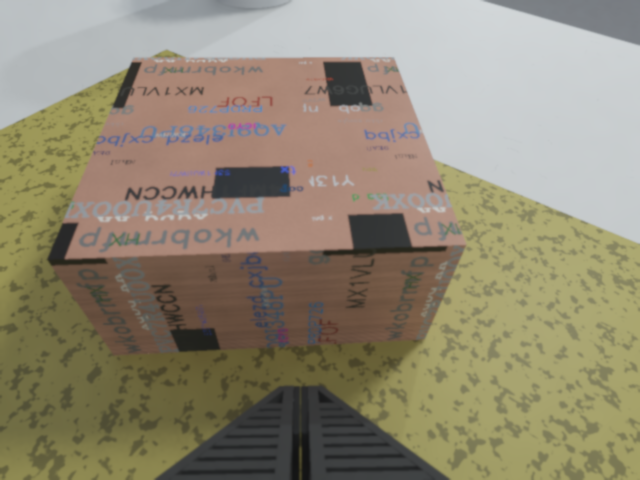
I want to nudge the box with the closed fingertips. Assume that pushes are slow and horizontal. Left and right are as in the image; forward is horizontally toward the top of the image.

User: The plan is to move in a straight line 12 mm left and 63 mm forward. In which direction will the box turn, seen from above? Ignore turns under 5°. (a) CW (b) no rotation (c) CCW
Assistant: b
